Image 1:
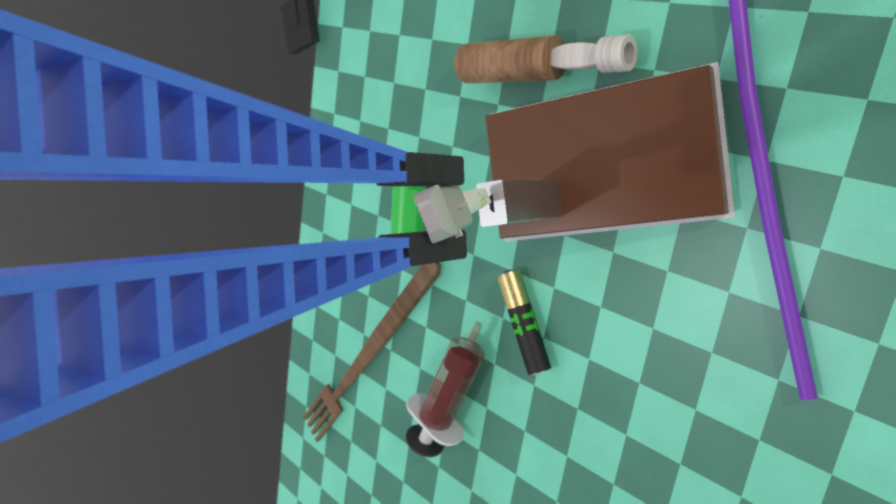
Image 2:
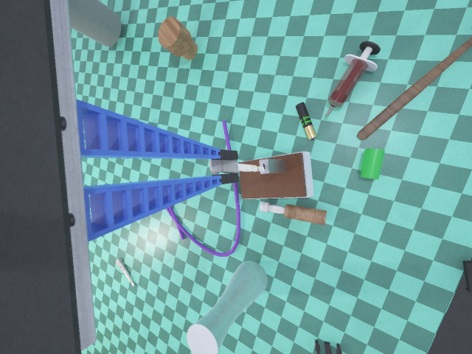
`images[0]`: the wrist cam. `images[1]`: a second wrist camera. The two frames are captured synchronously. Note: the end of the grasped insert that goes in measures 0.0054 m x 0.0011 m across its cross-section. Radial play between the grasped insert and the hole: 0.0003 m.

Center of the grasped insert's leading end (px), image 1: (486, 195)
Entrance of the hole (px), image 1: (491, 203)
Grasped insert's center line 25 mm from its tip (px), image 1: (467, 202)
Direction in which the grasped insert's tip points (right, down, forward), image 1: [0.28, -0.16, 0.95]
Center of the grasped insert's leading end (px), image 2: (263, 169)
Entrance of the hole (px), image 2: (264, 166)
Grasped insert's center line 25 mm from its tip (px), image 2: (244, 167)
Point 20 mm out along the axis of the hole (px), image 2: (253, 166)
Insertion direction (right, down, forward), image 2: [0.59, -0.05, 0.80]
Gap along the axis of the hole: 1.8 mm
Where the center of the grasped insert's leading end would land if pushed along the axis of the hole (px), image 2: (264, 169)
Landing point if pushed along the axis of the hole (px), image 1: (489, 195)
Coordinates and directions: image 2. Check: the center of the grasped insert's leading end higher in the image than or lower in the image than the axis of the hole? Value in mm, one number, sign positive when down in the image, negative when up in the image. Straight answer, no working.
2.6
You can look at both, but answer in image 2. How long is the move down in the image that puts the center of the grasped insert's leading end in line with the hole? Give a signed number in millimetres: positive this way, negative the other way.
-2.6
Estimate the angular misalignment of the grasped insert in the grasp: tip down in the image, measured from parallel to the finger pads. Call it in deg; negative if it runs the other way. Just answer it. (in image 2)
5
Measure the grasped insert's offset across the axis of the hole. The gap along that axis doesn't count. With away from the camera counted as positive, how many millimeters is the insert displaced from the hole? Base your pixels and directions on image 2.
-0.6 mm
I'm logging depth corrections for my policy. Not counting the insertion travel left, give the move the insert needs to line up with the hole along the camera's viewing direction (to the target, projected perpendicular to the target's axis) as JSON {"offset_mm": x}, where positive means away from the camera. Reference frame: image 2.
{"offset_mm": 0.6}
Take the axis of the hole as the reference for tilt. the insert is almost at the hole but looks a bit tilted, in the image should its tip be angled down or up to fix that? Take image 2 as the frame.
its tip should be angled up.
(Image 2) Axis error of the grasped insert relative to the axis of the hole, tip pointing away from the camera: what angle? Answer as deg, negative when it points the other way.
-17
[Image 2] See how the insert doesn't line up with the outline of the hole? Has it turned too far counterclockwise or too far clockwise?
counterclockwise
